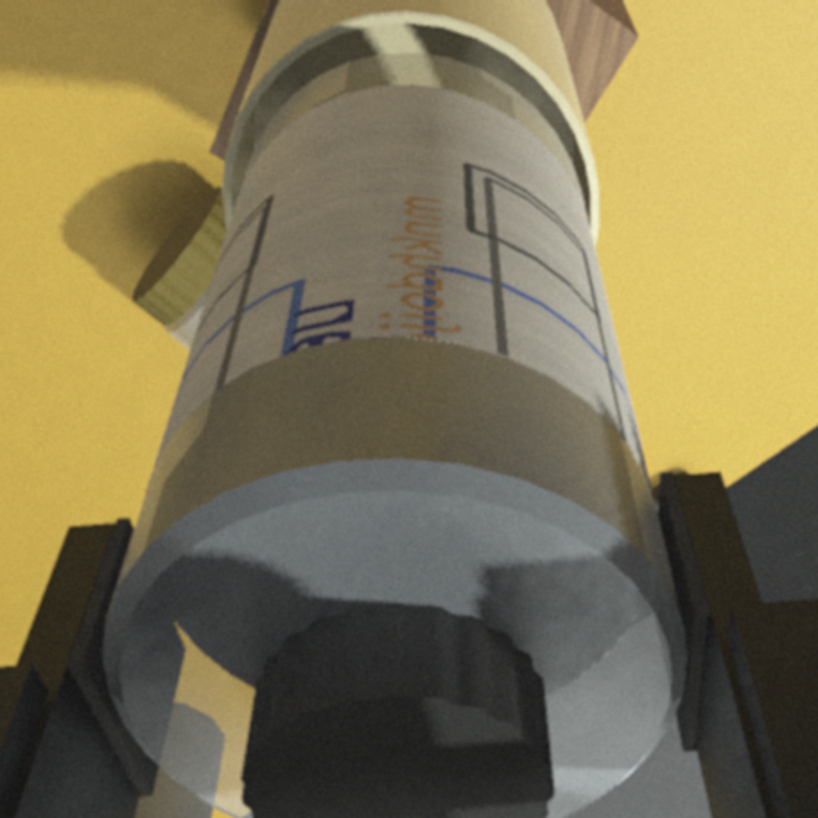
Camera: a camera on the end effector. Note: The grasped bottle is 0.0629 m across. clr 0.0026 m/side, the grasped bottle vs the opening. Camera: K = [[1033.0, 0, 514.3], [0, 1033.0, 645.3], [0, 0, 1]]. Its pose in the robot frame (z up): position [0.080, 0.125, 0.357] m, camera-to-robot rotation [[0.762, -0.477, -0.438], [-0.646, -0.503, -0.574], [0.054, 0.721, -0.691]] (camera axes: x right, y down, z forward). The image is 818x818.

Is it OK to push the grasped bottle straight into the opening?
Yes. It's lined up and straight, so slide it straight in.
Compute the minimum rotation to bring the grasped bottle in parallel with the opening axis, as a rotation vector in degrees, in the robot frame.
[0, 0, 0]
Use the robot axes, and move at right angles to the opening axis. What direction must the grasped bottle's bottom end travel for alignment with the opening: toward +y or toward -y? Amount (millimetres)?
-y, 0.2 mm
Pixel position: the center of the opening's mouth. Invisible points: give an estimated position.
[414, 223]
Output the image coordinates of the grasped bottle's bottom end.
[415, 236]
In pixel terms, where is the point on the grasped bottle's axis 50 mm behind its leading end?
[411, 382]
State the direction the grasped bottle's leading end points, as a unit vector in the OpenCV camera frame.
[-0.05, -0.72, 0.69]
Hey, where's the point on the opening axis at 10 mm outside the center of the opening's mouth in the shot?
[413, 247]
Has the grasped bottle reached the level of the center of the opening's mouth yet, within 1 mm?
no
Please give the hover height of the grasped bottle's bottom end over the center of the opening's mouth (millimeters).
6.7 mm
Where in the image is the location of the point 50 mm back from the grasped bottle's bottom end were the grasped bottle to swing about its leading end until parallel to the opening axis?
[411, 382]
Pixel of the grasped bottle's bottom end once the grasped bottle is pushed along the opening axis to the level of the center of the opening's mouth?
[416, 220]
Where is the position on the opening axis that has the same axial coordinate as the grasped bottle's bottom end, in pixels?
[413, 239]
